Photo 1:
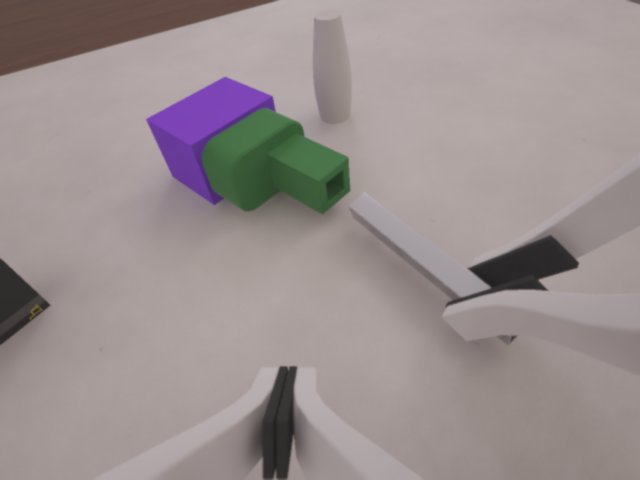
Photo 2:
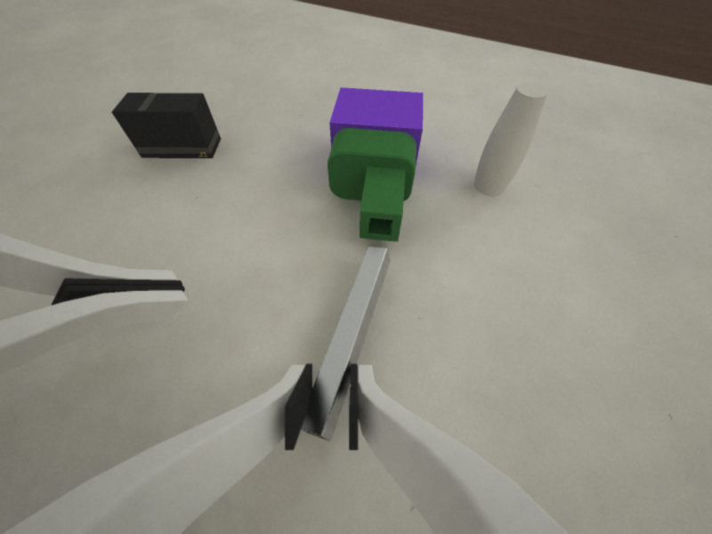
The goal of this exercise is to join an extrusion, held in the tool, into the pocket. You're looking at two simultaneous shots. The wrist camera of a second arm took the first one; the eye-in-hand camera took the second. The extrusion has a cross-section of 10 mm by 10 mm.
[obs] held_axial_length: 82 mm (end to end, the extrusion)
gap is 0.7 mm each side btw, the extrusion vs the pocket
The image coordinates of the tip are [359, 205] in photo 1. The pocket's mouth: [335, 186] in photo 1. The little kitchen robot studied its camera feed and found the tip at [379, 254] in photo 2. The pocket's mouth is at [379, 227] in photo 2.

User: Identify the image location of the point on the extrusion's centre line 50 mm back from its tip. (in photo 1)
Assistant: [445, 273]

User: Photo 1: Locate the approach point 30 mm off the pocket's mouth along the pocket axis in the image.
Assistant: [390, 214]

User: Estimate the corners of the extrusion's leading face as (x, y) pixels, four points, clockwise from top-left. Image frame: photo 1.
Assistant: [348, 206], [364, 191], [369, 204], [353, 218]

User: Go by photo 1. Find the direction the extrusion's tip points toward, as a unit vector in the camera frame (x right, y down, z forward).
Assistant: [-0.59, -0.56, 0.58]

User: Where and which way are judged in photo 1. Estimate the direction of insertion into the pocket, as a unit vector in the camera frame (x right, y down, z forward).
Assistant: [-0.73, -0.45, 0.50]

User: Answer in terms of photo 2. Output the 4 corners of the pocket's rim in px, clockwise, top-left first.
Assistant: [368, 218], [392, 220], [390, 236], [368, 233]

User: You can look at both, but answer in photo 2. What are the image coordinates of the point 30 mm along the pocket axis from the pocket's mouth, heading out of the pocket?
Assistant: [374, 278]

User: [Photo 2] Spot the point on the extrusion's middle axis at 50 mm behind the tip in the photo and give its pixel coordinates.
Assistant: [344, 349]

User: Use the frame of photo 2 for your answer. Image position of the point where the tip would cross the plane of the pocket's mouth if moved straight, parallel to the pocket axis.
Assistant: [381, 234]

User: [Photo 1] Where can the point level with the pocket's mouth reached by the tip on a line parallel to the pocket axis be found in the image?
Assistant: [338, 194]

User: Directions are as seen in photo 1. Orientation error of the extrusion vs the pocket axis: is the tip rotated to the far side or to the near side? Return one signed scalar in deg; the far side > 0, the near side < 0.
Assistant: +7

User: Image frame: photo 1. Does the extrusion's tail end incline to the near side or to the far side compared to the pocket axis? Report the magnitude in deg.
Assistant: near side, 7 degrees

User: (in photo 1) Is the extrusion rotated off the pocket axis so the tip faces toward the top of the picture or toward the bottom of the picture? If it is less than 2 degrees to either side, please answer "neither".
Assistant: up

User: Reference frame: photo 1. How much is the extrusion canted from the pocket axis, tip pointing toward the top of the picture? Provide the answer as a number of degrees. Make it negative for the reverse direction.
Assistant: +8

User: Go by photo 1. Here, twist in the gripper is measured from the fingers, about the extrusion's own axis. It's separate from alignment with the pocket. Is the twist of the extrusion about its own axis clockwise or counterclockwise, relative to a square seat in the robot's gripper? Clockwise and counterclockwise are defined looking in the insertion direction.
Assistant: counterclockwise

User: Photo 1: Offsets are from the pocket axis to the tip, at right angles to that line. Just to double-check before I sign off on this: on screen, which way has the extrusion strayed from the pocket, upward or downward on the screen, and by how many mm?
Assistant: Downward, 2.6 mm

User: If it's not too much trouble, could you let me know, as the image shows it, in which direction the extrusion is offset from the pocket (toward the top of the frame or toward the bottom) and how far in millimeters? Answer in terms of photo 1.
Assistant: Toward the bottom of the frame, 2.6 mm

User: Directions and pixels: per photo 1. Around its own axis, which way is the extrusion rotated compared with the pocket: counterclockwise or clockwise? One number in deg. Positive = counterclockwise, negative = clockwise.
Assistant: +15

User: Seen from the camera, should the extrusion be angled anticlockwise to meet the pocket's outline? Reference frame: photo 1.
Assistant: No

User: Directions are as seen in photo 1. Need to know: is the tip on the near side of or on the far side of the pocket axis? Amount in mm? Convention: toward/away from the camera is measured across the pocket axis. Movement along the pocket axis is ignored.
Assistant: far side, 4.9 mm
